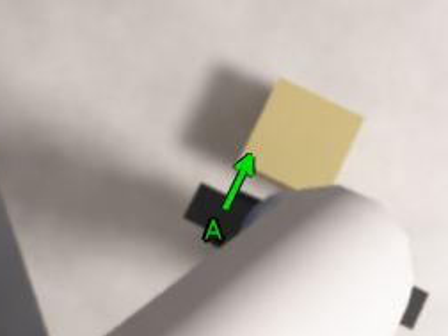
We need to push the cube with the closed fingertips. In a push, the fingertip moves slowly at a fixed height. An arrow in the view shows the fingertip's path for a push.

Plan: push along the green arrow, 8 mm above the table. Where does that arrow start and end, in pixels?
From (225, 207) to (250, 157)

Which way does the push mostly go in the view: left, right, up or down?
up

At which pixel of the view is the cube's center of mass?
(299, 143)

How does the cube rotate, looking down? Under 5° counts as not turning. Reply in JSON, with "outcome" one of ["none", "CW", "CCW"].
{"outcome": "CW"}
